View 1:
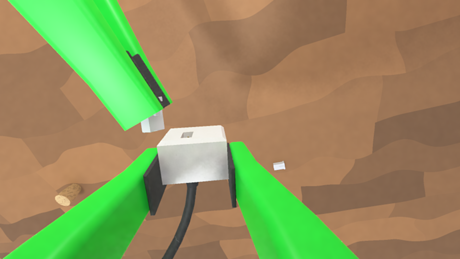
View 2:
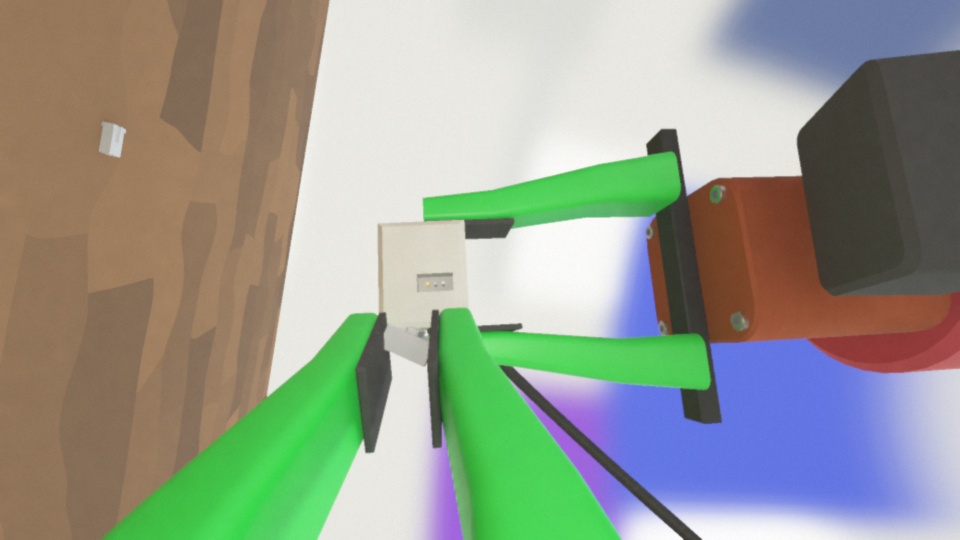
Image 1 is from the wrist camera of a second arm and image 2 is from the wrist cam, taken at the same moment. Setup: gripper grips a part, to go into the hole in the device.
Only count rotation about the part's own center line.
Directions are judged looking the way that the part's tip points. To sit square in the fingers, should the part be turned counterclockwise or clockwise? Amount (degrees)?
Counterclockwise, 27°

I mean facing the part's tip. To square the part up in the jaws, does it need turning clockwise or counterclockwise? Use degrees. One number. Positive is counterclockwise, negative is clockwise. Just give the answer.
-27

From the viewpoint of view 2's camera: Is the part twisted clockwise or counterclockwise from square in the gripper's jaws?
Clockwise
